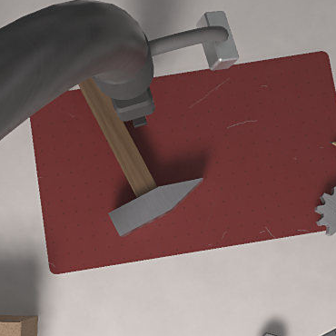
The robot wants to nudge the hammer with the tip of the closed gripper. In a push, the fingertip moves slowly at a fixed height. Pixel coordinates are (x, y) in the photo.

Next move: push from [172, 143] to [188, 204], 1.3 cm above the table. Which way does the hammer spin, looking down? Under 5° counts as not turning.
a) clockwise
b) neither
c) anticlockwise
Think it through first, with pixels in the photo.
In the photo, it goes mostly down.
The center of mass is at [147, 199].
The push's line passes right of the center of mass.
Pushing down, right of the center of mass, turns it clockwise.
Answer: a
